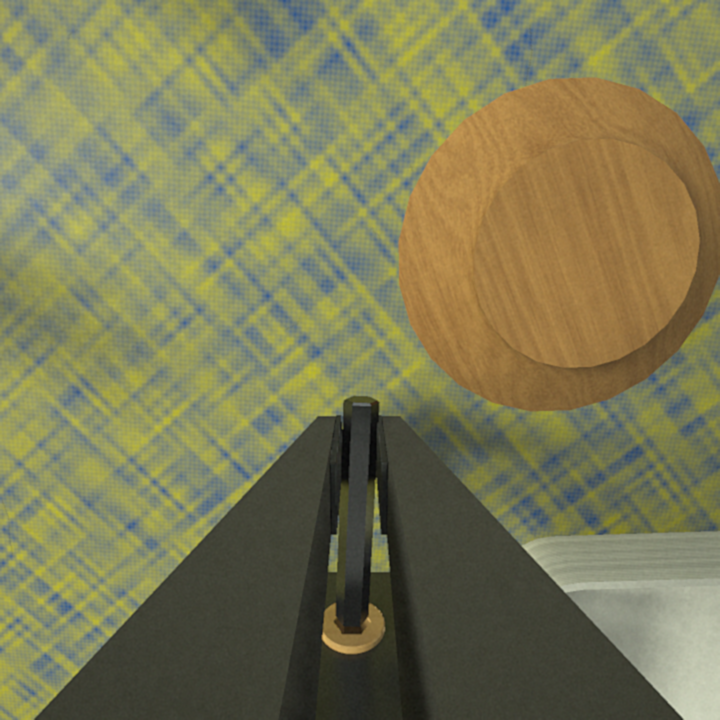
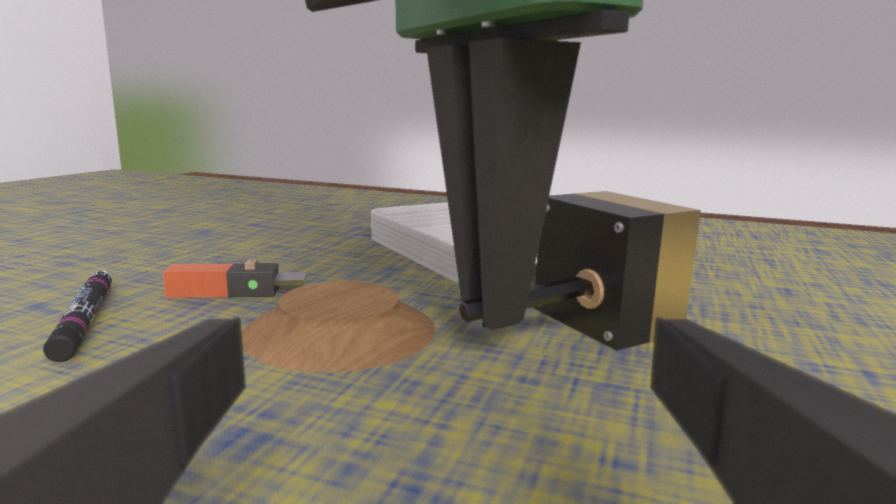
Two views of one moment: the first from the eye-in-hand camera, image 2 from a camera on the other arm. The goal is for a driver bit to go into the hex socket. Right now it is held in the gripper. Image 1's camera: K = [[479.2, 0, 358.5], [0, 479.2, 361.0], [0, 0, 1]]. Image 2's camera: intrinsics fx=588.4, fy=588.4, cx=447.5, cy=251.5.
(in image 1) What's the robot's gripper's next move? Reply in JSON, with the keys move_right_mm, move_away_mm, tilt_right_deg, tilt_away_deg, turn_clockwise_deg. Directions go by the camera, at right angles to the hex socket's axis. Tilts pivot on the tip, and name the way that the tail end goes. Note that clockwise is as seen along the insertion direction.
{"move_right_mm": 0.1, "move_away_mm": 2.2, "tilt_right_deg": -2, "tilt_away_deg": -3, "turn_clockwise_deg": 0}
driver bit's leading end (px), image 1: x=351, y=617
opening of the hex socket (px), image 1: x=352, y=621
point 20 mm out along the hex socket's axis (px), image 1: x=351, y=561
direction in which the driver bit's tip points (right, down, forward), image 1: [-0.04, 0.98, 0.18]
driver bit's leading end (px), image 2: x=581, y=285
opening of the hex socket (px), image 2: x=586, y=289
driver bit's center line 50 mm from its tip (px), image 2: x=492, y=305
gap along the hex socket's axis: 3.3 mm
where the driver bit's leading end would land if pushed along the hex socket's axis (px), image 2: x=587, y=284
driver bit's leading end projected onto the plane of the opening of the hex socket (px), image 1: x=351, y=627
